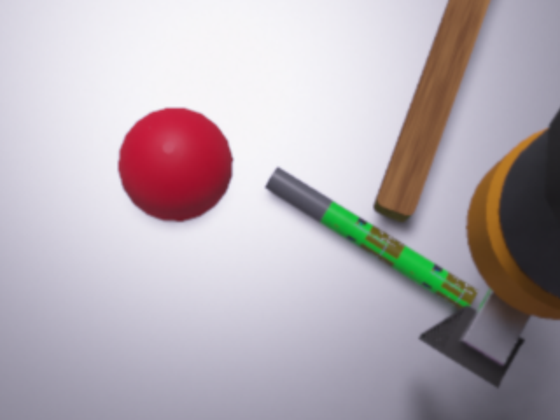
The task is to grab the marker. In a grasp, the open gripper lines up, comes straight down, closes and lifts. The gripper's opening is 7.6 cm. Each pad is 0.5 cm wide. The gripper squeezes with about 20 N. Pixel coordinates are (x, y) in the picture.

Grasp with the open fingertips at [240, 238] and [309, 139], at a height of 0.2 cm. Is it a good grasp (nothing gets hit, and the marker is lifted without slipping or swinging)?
Yes
